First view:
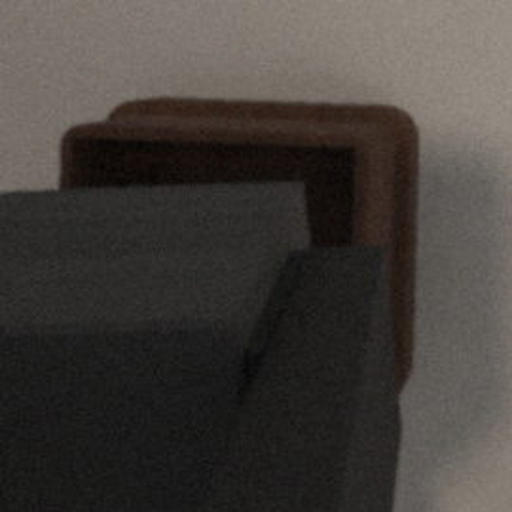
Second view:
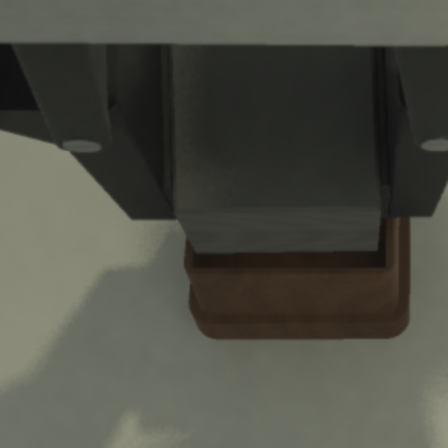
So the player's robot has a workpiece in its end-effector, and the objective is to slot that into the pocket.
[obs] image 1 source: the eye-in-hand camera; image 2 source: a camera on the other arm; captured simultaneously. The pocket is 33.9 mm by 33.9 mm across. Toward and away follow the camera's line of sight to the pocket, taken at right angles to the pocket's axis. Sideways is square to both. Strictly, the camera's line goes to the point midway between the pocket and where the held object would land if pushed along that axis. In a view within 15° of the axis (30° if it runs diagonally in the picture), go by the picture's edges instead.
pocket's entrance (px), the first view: (210, 283)
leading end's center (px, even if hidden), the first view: (178, 308)
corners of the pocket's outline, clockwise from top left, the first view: (71, 137), (355, 147), (348, 428), (67, 417)
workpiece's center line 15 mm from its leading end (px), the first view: (126, 394)
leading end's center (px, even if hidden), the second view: (284, 165)
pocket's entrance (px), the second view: (293, 186)
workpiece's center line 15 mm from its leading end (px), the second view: (279, 136)
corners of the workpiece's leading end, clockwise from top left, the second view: (194, 82), (367, 82), (373, 248), (200, 250)
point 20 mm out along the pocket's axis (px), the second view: (277, 116)
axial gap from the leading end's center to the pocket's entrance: 7.6 mm
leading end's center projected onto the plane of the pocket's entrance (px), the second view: (290, 190)
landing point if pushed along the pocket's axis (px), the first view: (206, 290)
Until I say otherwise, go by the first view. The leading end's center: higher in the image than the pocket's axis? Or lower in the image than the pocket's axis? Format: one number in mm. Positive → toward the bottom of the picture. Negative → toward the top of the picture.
0.5
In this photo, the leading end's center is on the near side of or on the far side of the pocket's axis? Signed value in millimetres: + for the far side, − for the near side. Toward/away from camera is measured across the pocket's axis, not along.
0.9
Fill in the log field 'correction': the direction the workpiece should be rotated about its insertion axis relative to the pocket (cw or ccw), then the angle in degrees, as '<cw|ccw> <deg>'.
cw 3
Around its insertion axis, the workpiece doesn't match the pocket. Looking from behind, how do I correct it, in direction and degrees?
Clockwise by 3°
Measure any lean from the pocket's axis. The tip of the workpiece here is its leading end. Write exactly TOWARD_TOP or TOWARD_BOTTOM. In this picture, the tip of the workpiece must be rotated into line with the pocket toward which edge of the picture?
TOWARD_BOTTOM
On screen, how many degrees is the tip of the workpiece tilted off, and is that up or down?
17°, up
